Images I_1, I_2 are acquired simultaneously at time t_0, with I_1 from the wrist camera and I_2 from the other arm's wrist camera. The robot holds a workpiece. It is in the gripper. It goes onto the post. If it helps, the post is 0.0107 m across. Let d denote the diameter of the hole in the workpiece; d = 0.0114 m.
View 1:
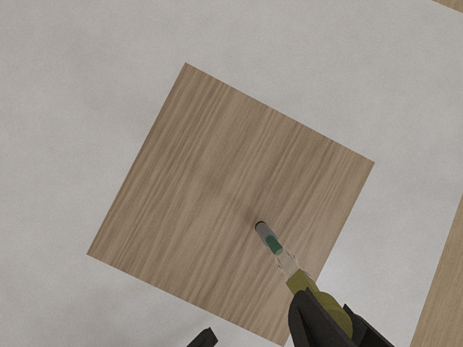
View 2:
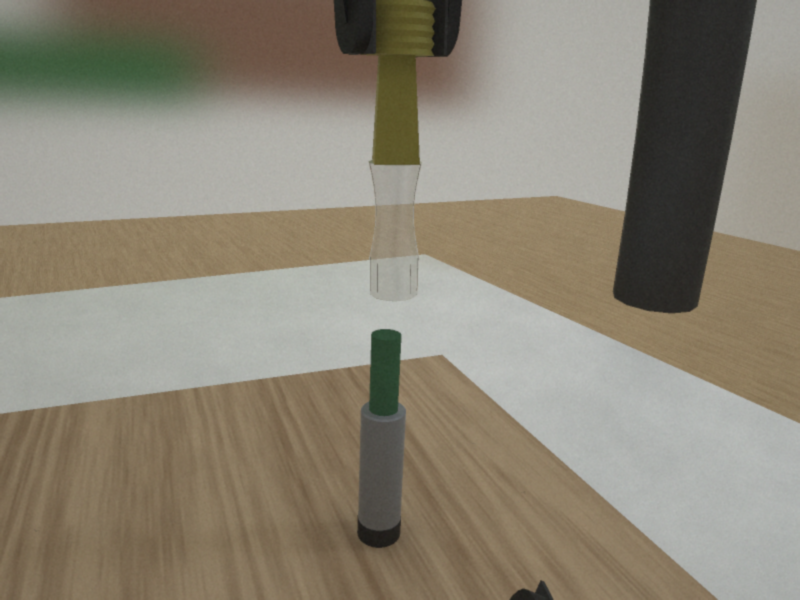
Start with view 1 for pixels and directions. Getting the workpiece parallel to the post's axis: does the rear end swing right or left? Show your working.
Leading end at (283, 257)
50 mm back along its center line: (302, 286)
If it were straight, that would be at (305, 287)
The difference has a component of 3.0 px left
At about 1.5 px/mm, that's 3.0 / 1.5 = 2.0 mm
Its rear end leans asin(2.0 / 50) = 2° that way, so its leading end points right
Answer: Right
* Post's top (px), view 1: (277, 249)
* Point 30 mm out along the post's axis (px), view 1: (287, 262)
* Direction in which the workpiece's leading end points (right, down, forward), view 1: [-0.01, 0.00, 1.00]
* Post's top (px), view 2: (386, 334)
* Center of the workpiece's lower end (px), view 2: (393, 293)
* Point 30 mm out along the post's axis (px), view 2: (389, 251)
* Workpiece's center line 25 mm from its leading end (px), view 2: (394, 221)
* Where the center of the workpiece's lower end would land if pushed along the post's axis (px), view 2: (392, 334)
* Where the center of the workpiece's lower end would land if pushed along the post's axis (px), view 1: (279, 251)

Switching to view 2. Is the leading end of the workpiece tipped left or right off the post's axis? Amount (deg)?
2° right

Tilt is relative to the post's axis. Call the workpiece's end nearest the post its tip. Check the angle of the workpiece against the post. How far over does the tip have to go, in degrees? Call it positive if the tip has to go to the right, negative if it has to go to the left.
-2°
